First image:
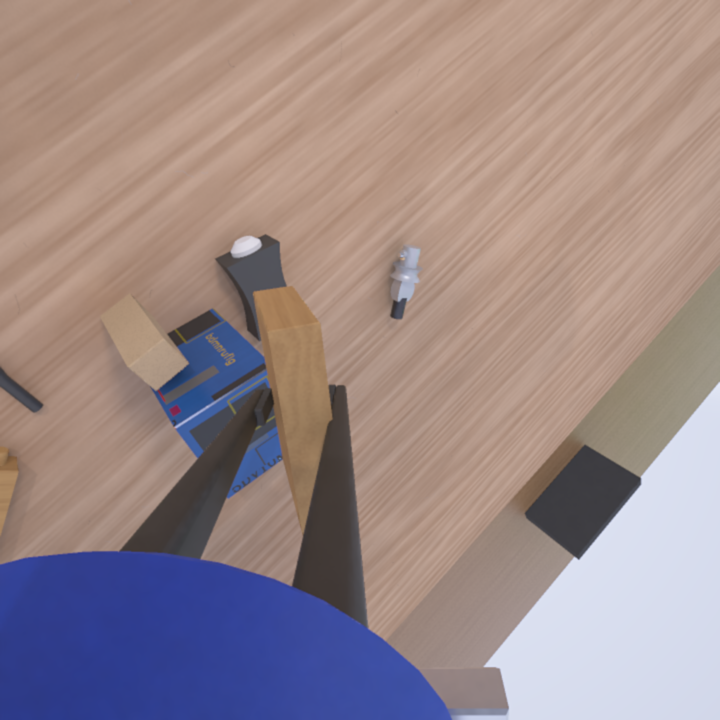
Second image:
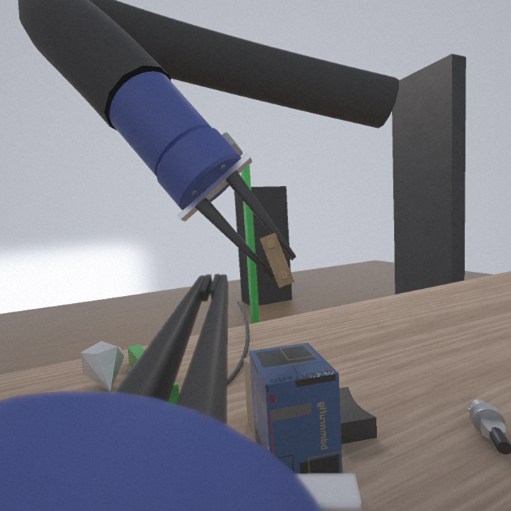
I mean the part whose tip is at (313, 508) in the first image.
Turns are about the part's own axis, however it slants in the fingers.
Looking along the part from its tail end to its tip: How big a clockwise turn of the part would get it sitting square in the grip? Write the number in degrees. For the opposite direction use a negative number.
19
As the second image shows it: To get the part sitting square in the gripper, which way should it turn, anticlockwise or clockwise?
anticlockwise
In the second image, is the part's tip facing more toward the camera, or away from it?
toward
